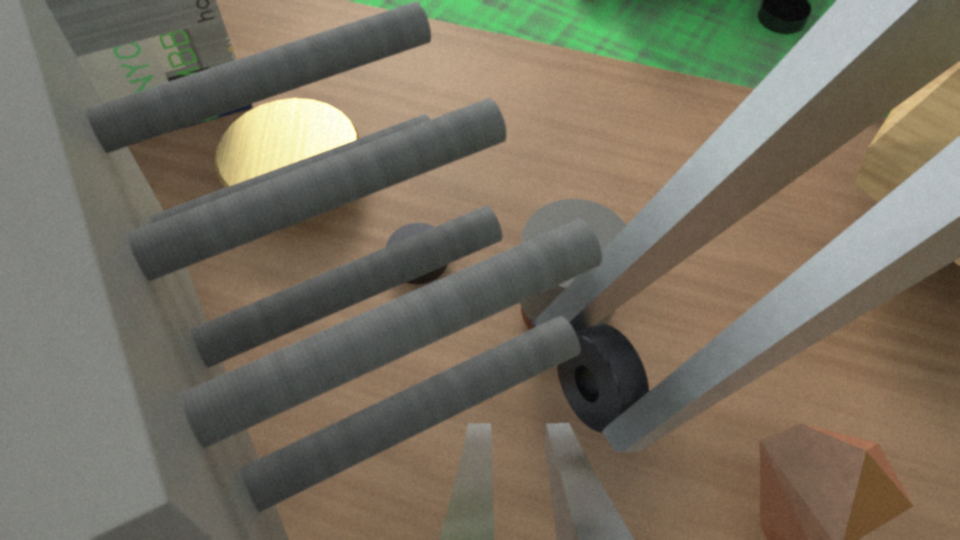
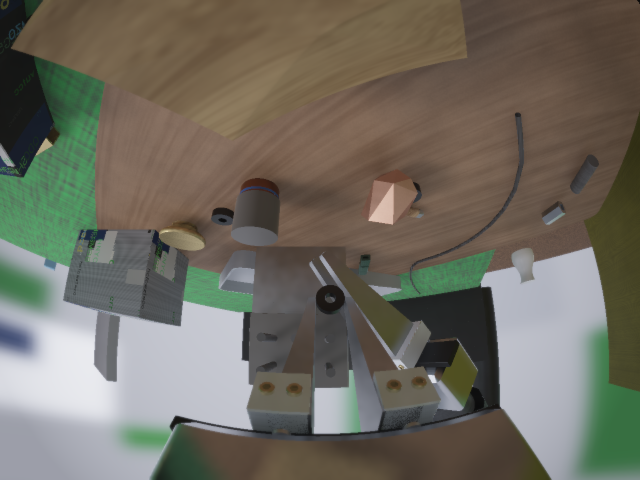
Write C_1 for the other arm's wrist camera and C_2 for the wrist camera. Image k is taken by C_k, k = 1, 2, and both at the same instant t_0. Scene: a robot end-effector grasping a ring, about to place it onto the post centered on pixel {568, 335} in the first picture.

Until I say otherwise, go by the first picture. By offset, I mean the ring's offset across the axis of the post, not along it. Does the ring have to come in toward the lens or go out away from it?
in
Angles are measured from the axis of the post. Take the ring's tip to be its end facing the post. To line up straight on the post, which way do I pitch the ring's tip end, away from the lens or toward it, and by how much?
Away from the lens, 12°
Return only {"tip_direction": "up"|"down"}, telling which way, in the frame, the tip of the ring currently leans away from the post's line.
{"tip_direction": "up"}
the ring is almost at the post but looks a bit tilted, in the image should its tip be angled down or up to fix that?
its tip should be angled down.
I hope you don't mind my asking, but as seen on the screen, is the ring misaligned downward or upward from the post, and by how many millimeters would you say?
Downward, 8.4 mm
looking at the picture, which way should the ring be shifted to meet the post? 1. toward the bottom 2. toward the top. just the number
2
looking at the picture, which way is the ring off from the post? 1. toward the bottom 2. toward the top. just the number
1
